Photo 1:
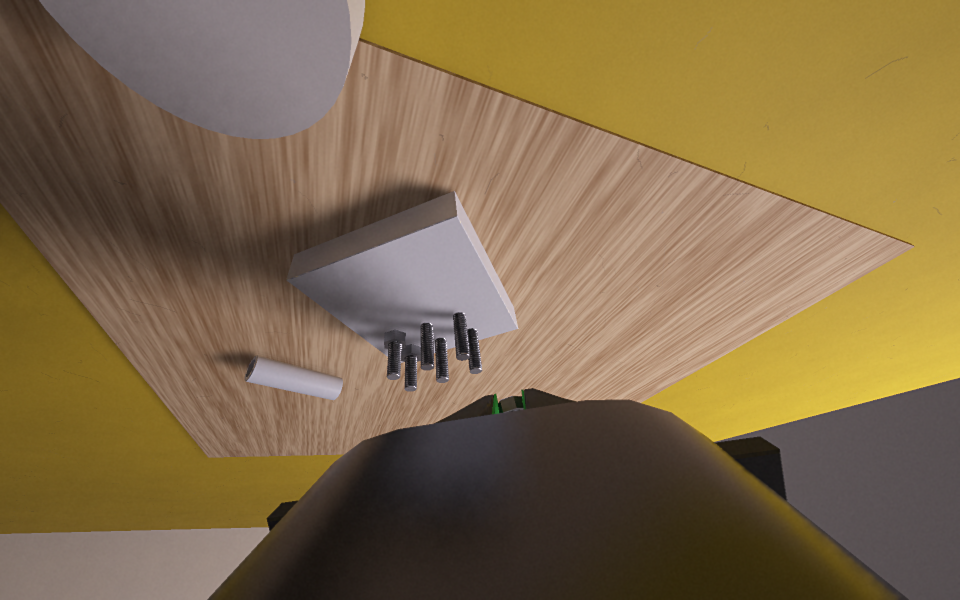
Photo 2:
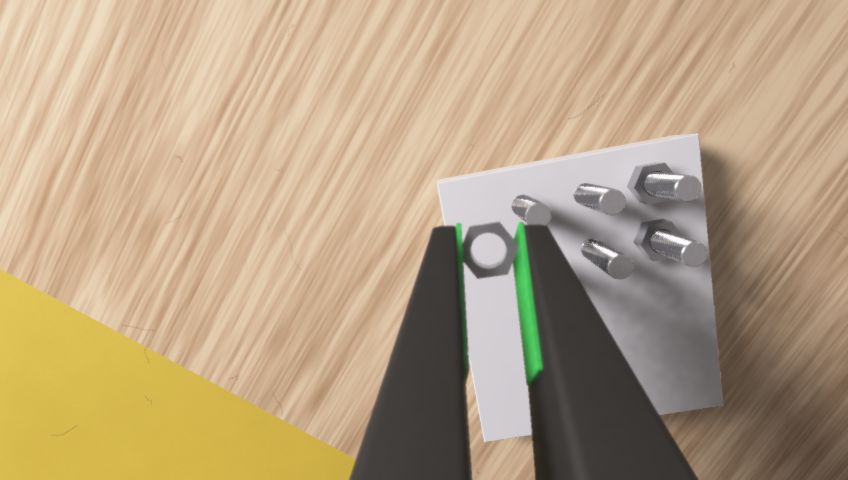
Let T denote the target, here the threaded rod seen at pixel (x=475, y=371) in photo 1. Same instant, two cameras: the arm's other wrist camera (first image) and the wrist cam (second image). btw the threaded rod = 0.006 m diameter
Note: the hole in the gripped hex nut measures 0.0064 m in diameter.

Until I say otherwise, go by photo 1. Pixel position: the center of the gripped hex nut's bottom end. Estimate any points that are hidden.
(509, 400)
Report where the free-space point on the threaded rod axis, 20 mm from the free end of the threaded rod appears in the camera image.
(481, 415)
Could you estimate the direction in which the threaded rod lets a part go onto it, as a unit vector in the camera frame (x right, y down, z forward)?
[-0.11, -0.78, 0.61]
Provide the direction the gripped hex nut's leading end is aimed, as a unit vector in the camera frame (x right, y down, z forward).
[-0.23, -0.82, 0.53]
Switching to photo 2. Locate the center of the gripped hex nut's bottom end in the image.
(488, 248)
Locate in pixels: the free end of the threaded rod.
(538, 215)
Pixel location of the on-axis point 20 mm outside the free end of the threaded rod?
(560, 230)
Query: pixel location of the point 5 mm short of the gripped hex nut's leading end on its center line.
(488, 250)
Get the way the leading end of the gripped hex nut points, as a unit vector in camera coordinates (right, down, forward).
[0.14, -0.07, 0.99]
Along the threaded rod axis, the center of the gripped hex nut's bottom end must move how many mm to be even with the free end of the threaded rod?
17.0 mm
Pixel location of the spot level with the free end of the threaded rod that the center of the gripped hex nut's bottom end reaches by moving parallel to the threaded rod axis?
(481, 233)
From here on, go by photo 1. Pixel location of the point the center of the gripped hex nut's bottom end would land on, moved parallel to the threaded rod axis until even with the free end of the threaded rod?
(502, 362)
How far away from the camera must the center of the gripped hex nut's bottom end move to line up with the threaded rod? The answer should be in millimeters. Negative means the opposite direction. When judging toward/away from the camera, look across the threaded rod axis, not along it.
5.0
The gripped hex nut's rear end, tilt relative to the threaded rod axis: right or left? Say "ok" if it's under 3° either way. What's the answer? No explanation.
right
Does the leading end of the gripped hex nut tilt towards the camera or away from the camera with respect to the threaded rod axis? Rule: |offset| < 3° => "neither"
towards
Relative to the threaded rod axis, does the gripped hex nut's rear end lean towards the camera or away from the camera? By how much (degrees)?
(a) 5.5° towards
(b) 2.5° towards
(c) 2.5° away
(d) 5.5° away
d
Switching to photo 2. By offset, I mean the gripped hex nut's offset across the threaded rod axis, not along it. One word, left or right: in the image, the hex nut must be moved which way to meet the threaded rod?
right
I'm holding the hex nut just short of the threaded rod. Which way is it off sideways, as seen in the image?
Left.
